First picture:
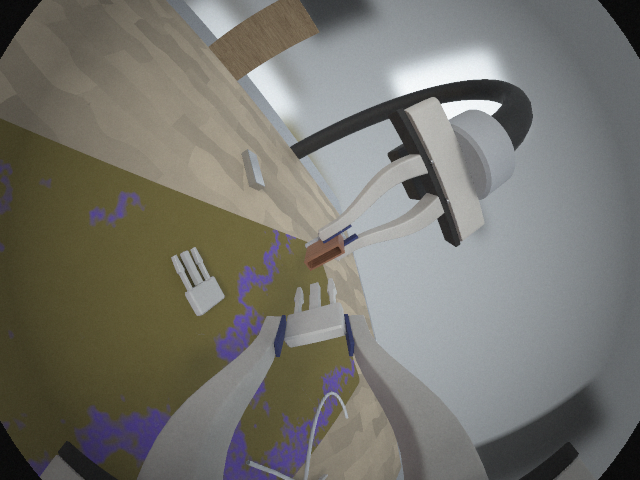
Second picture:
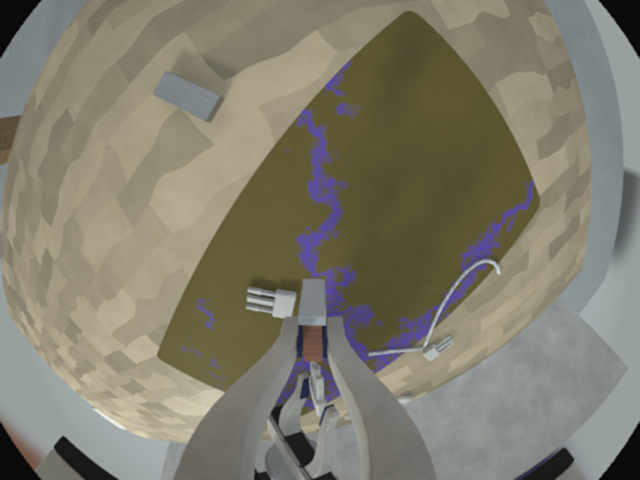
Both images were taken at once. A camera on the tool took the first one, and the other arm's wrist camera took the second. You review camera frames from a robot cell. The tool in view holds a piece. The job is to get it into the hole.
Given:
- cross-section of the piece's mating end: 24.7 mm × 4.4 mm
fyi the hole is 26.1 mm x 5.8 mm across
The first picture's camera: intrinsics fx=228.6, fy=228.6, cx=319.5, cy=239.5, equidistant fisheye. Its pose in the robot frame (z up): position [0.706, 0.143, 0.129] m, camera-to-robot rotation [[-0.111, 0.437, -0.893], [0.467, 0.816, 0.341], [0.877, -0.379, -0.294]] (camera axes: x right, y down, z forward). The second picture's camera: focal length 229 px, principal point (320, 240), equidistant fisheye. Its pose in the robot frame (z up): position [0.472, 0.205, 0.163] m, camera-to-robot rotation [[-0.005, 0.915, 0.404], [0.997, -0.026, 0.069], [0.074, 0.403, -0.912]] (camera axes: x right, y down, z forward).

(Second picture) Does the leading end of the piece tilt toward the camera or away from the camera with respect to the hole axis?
Away

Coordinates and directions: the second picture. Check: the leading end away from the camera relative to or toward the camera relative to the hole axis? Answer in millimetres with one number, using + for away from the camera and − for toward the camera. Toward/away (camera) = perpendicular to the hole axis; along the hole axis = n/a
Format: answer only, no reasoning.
6

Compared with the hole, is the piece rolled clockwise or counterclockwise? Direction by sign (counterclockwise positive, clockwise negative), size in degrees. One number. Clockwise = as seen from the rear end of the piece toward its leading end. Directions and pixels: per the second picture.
-13

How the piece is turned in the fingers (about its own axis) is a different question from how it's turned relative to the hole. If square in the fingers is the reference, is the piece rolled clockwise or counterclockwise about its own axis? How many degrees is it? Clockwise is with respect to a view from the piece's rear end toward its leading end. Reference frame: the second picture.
18 deg counterclockwise

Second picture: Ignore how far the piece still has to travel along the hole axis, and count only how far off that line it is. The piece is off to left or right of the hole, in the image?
Right

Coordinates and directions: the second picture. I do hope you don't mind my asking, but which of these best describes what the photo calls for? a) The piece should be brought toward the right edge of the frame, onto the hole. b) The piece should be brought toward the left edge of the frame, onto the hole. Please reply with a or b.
b
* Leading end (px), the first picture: (315, 285)
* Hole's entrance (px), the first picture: (324, 257)
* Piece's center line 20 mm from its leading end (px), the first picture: (315, 307)
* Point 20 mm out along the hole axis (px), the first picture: (323, 273)
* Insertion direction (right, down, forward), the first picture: [0.05, -0.41, 0.91]
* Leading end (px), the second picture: (316, 366)
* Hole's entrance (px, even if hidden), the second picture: (314, 341)
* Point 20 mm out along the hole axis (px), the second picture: (314, 364)
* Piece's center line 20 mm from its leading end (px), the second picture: (317, 384)
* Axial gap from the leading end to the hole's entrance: 29 mm
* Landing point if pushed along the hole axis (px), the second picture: (315, 334)
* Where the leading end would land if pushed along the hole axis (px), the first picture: (317, 262)

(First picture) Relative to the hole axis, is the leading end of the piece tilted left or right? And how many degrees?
3 deg left

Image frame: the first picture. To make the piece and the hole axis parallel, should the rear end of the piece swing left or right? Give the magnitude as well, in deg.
3 deg left

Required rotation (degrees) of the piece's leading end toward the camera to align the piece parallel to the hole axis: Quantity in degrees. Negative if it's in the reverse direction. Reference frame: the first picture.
1

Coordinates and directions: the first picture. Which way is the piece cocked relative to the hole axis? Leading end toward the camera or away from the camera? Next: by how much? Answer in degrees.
1 deg away
